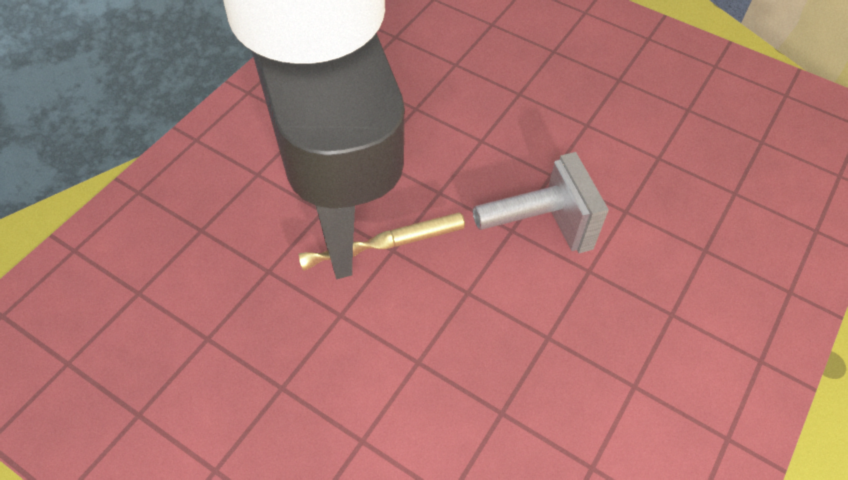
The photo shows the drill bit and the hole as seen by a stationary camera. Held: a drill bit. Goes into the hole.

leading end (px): [462, 220]
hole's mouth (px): [476, 218]
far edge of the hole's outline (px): [474, 218]
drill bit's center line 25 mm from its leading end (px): [415, 232]
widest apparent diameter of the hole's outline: 20 px
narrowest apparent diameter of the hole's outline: 5 px
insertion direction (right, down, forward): [0.95, -0.24, 0.19]
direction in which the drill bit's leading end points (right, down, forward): [0.95, -0.25, 0.18]
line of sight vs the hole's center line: 75°
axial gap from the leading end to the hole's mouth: 8 mm
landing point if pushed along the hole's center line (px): [476, 216]

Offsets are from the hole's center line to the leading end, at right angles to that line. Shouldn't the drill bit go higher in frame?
No

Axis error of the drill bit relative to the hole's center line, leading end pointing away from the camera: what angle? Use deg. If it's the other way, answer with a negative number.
0
